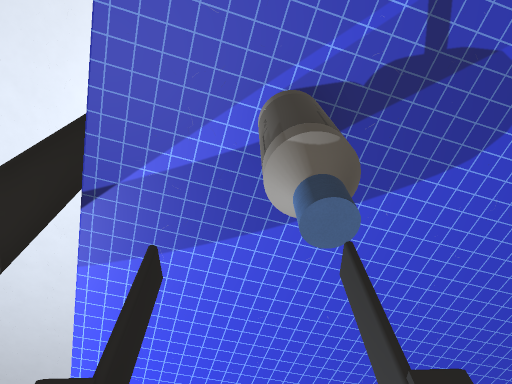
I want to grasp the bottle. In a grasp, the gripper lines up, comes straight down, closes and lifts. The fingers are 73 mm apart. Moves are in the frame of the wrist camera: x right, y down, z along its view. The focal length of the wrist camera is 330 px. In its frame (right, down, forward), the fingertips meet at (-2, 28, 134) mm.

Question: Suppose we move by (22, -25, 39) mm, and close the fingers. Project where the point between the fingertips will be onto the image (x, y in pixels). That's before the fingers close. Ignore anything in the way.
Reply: (294, 197)

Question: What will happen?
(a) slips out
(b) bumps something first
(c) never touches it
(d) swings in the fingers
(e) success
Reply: e
